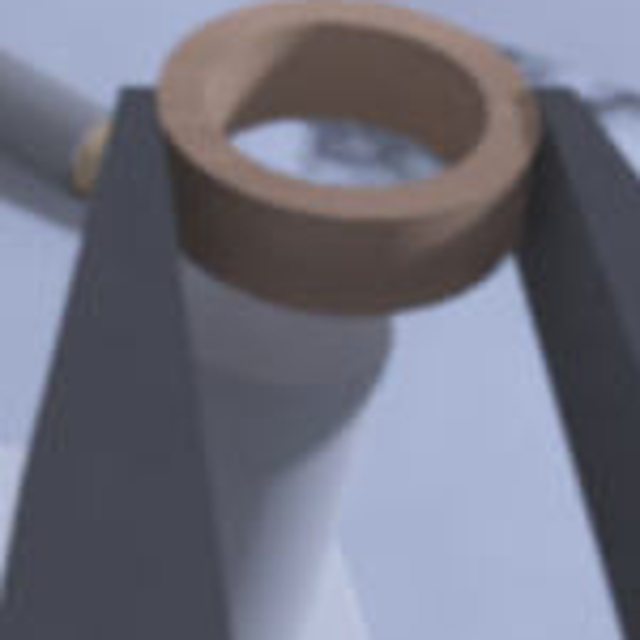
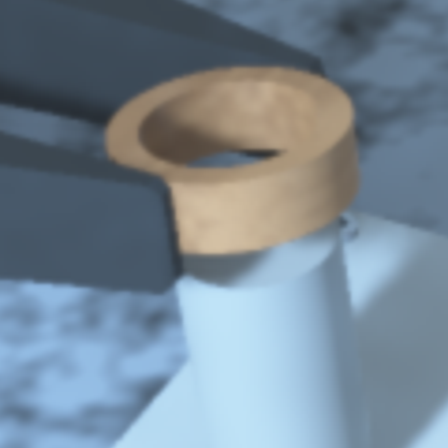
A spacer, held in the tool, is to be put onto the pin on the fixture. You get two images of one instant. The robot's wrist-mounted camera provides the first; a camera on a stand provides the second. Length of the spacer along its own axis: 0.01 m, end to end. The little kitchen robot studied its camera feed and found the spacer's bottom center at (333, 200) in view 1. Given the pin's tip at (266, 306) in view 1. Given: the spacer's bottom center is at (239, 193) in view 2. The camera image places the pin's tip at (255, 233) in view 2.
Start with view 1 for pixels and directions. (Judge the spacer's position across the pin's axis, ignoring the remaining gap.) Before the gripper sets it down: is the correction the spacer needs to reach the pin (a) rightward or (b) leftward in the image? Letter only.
b
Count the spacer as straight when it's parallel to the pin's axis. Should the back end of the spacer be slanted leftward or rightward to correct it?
It should be slanted rightward.
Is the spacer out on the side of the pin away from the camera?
Yes
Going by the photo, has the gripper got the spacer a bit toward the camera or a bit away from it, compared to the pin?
A bit away from the camera, 2 mm.
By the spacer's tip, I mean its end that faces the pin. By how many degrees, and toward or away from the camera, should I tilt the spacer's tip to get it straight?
8 degrees, toward the camera.
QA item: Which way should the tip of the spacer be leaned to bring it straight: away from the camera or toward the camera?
The tip should be leaned 8° toward the camera.
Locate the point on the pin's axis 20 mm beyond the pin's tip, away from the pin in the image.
(325, 89)
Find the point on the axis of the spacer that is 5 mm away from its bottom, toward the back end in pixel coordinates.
(339, 148)
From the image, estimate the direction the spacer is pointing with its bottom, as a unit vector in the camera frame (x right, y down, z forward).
[0.00, 0.79, 0.62]
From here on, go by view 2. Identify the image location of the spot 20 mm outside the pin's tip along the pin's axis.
(234, 105)
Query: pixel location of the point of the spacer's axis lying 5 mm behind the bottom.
(234, 156)
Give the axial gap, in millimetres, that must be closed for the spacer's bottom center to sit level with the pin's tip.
10 mm
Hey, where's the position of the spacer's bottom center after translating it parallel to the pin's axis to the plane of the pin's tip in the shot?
(249, 252)
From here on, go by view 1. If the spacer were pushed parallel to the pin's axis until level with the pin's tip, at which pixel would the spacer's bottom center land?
(305, 300)
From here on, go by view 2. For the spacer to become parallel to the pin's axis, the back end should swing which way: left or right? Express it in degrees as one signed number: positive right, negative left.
-1
